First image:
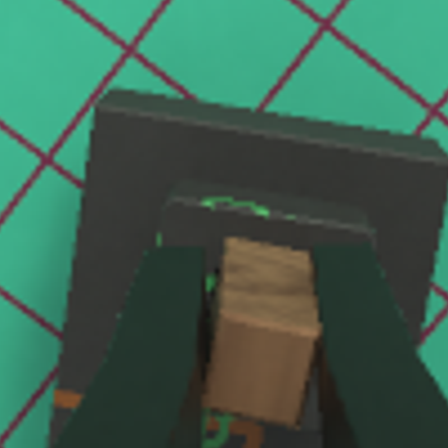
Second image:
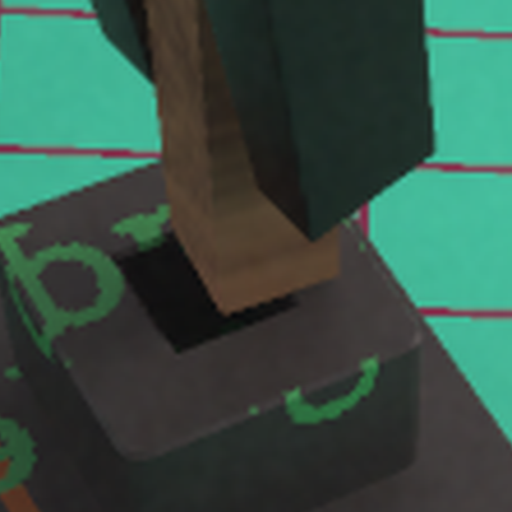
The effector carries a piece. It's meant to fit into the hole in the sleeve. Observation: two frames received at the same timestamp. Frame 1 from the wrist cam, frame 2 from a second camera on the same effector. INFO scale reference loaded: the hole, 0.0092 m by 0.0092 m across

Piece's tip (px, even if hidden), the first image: [259, 283]
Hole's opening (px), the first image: [253, 318]
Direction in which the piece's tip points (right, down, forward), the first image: [0.02, -0.22, 0.98]
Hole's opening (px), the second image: [205, 280]
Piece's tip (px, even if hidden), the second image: [255, 254]
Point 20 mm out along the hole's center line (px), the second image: [184, 69]
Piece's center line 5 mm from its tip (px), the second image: [252, 206]
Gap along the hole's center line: 1 mm
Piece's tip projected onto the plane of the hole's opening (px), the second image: [255, 259]
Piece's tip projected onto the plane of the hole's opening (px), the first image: [259, 282]

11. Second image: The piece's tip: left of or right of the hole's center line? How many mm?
Right, 4 mm

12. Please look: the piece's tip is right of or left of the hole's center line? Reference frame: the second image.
Right

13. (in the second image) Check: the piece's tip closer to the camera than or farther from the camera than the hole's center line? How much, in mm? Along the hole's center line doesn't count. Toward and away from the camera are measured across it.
Farther, 2 mm

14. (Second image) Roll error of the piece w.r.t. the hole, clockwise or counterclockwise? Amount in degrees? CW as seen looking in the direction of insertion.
Clockwise, 2.8°

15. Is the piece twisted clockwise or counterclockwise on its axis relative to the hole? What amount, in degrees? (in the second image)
Clockwise, 2.8°

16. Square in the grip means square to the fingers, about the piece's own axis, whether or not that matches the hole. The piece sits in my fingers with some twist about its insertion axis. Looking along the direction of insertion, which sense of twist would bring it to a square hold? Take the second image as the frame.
Counterclockwise

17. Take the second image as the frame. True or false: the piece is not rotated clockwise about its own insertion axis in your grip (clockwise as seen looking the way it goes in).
False
